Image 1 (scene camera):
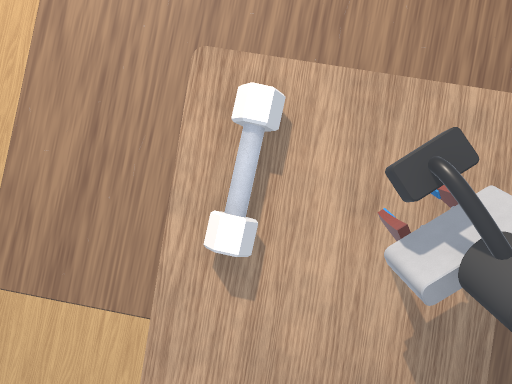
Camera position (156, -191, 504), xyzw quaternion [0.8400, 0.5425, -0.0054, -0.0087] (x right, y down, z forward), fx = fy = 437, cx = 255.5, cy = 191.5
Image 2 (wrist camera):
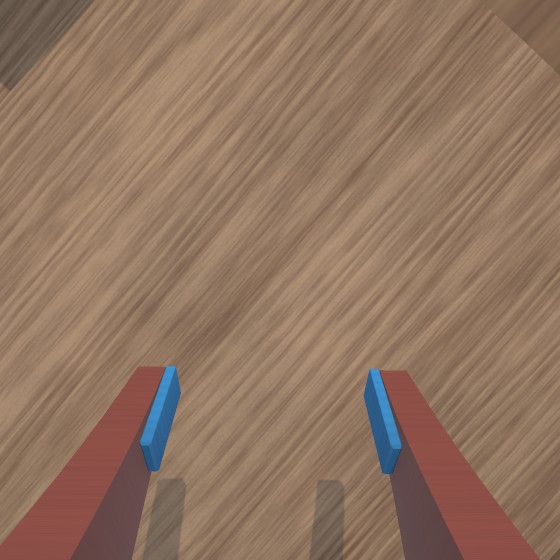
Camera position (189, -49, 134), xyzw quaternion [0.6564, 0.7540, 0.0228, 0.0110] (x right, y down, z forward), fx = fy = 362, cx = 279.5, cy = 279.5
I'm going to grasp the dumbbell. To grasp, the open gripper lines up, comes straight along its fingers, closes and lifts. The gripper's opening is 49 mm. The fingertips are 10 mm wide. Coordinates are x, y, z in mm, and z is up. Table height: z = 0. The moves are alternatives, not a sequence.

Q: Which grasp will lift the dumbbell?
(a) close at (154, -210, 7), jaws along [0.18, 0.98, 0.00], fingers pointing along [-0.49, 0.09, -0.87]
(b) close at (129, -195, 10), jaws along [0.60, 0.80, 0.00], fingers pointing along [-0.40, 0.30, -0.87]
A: (b)

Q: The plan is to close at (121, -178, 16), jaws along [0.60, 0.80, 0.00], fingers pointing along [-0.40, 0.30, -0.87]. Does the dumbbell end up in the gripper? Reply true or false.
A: true
